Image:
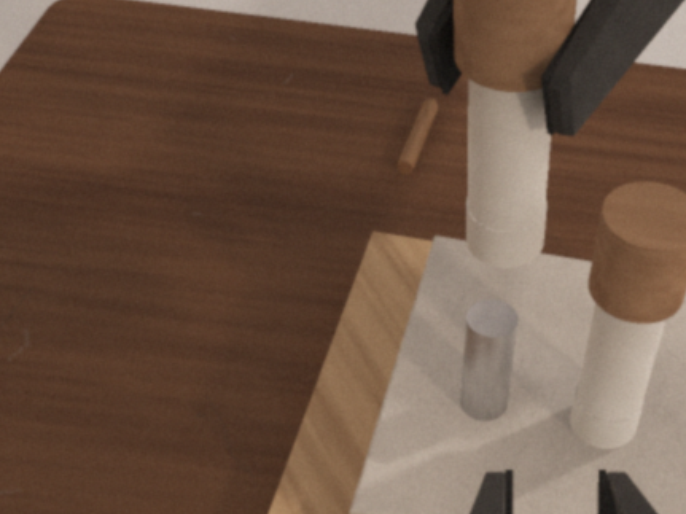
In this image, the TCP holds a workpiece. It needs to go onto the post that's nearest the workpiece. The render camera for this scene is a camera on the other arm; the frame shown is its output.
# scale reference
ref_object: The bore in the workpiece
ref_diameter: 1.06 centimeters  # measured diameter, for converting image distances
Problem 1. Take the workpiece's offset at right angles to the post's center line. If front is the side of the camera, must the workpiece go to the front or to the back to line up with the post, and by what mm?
To the front, 2.4 mm.
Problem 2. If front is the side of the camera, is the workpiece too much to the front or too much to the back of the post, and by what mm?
Too much to the back, 2.4 mm.
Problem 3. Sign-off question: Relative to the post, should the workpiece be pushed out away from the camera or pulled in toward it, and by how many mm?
In toward the camera, 2.4 mm
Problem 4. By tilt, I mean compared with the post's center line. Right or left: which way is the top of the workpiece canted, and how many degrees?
Left, 3 degrees
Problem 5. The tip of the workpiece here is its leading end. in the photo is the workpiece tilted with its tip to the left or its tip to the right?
right
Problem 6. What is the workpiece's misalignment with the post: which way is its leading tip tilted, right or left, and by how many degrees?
Right, 3 degrees
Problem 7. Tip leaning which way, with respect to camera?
Away from the camera.
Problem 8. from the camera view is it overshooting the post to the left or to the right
to the right
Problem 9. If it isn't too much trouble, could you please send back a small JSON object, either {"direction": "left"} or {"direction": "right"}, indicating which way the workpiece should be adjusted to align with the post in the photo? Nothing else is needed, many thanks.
{"direction": "left"}
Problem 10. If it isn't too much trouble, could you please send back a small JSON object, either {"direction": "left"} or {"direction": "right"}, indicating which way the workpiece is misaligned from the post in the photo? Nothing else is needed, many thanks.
{"direction": "right"}
